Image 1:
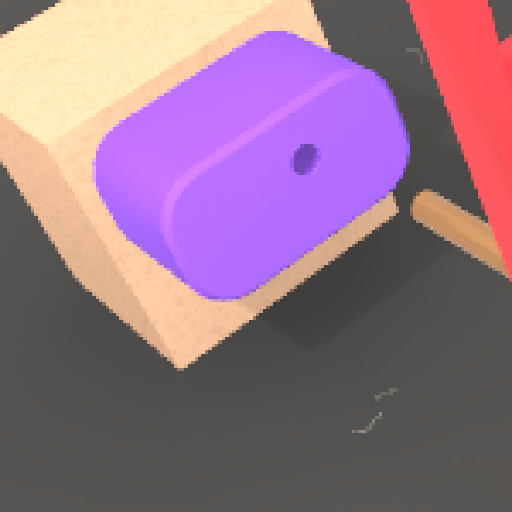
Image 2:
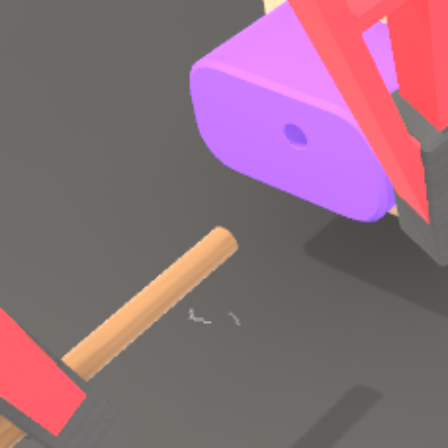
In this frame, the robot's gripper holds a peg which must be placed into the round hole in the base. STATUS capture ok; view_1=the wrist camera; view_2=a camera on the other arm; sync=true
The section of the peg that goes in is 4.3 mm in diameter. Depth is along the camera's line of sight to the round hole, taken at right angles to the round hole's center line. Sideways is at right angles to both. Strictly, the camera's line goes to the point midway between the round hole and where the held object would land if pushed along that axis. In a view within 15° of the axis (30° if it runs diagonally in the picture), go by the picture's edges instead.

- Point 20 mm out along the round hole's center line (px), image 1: (387, 207)
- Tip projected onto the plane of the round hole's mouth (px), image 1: (340, 158)
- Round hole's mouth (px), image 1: (306, 160)

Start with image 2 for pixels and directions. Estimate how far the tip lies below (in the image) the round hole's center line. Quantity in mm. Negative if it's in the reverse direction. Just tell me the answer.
+5

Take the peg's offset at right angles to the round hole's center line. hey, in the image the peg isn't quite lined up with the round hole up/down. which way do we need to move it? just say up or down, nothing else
up
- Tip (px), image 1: (425, 206)

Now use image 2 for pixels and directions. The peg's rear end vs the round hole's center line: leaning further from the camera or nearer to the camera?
Further
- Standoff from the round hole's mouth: 21 mm
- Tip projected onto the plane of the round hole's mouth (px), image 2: (321, 161)
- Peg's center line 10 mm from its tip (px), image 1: (471, 234)
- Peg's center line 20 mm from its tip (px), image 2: (120, 330)

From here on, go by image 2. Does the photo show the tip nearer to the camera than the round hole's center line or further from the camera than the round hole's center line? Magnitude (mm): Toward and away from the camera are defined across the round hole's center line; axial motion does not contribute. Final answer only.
1 mm nearer

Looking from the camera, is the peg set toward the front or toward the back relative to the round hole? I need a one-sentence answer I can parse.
It is set toward the front.
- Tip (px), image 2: (226, 239)
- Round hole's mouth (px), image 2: (295, 136)
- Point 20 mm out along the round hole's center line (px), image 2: (201, 210)

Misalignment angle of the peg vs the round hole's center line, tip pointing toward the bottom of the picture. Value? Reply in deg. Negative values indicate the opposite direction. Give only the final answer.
-1
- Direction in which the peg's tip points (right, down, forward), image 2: [0.54, -0.53, 0.65]
